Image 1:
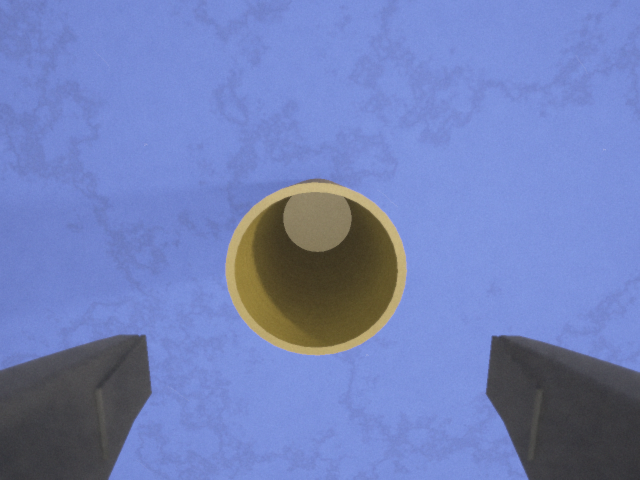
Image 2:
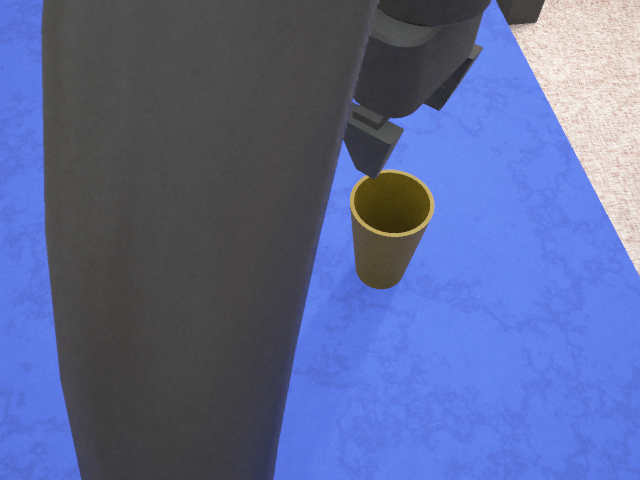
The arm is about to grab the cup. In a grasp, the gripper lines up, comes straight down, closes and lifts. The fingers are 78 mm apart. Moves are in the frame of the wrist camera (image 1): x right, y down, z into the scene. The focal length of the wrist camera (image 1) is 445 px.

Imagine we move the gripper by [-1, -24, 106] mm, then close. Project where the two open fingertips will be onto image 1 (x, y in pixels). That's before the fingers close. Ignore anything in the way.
[233, 249] and [400, 249]

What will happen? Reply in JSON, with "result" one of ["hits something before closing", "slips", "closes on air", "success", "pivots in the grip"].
{"result": "success"}

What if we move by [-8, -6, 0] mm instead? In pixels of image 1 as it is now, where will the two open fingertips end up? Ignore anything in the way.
[113, 336] and [452, 337]

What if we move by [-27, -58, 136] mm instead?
[196, 186] and [341, 186]

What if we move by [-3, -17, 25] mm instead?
[171, 281] and [444, 281]

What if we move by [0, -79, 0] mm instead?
[149, 18] and [488, 20]
